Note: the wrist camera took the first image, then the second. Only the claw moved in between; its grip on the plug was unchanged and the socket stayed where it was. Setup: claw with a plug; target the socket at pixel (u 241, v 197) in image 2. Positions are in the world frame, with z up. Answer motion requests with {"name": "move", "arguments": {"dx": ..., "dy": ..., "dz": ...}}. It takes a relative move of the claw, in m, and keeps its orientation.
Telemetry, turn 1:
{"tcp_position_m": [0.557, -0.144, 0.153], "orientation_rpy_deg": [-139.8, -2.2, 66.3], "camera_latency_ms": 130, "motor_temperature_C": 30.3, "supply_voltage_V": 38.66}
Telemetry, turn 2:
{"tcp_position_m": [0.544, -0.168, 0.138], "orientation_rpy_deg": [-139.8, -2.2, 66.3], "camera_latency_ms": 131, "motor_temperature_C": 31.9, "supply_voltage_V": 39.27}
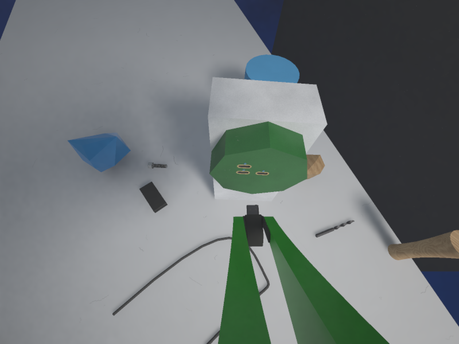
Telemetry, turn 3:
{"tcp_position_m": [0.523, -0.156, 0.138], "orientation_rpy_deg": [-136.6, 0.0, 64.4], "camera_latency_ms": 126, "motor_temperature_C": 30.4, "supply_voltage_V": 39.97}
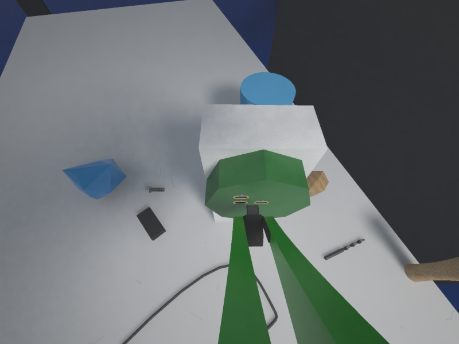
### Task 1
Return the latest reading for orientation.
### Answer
[-136.6, 0.0, 64.4]
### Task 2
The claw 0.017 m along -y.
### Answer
{"name": "move", "arguments": {"dx": 0.000, "dy": -0.017, "dz": 0.000}}
